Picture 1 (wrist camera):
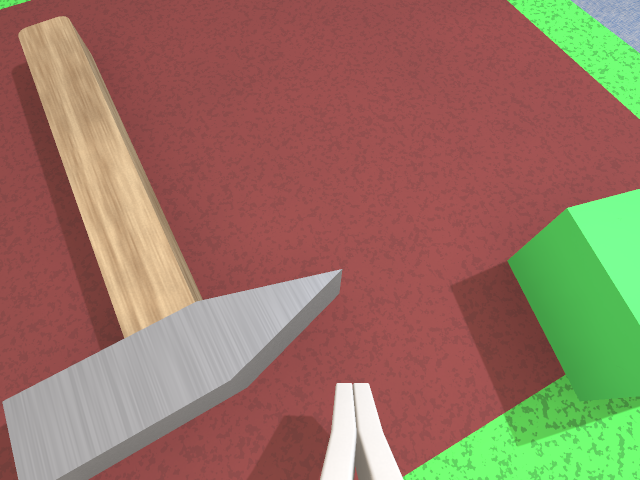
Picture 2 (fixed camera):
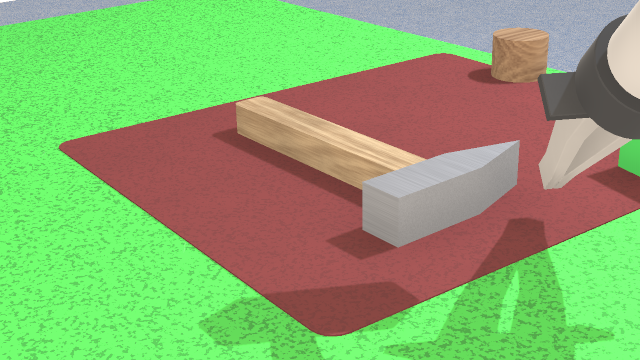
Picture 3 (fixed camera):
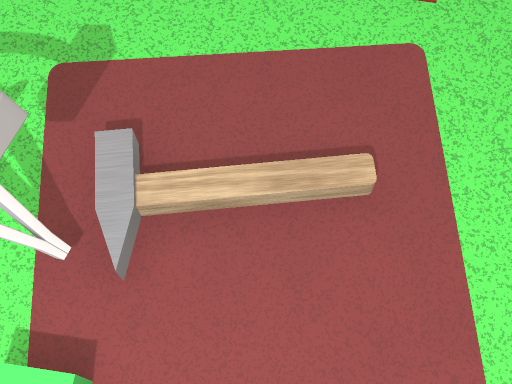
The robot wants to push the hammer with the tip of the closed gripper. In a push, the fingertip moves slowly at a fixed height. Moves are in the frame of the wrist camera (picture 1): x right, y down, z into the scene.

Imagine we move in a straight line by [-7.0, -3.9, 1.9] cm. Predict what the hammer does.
It slides, and turns counterclockwise by about 40° (seen from above).

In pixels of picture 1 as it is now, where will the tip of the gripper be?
[171, 284]

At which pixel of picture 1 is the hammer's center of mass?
[165, 347]

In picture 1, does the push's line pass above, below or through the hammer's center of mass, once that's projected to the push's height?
Above it

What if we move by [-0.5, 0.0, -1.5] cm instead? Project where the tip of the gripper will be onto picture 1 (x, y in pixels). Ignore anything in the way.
[341, 421]

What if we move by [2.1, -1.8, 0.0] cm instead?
[412, 350]
